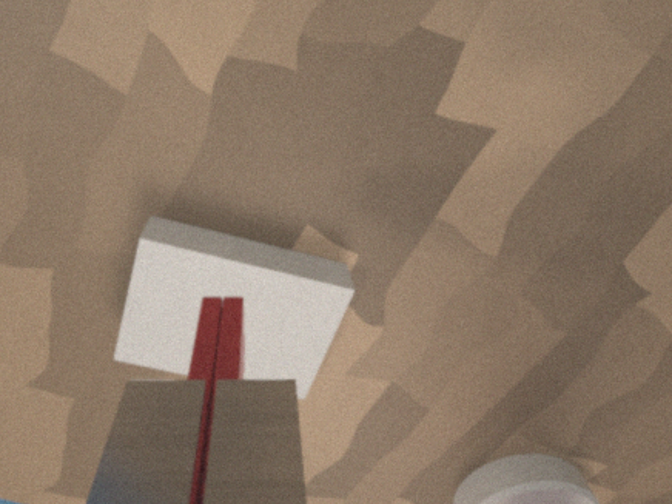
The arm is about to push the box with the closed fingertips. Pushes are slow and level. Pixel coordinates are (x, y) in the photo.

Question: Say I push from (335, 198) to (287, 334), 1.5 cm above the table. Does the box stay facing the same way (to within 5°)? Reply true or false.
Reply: false
